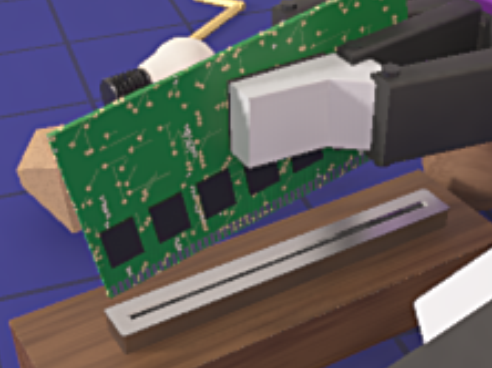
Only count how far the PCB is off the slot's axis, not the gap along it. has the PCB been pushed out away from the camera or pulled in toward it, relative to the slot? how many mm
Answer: pulled in toward the camera, 3.1 mm

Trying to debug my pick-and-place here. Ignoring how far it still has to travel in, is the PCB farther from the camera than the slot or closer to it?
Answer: Closer

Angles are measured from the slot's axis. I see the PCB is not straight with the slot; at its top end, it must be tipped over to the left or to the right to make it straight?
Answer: It must be tipped to the right.

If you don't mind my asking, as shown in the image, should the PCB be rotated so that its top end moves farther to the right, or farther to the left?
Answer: Its top end should move 8° farther to the right.

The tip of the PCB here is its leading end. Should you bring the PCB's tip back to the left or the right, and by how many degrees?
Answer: The left, 8°

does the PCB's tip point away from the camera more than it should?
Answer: yes

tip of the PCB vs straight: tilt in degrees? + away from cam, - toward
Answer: +5°

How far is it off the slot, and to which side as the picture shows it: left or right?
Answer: 5.3 mm to the left

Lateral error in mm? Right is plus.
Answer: -5.3 mm

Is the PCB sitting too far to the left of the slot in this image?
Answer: Yes
